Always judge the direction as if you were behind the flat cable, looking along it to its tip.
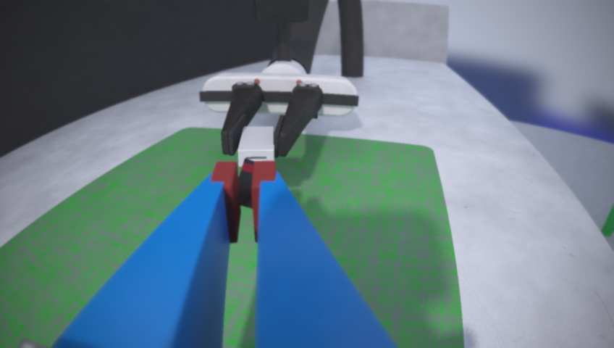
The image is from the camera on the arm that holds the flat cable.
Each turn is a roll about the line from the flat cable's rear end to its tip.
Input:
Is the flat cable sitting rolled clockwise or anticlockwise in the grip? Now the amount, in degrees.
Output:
clockwise, 17.7°
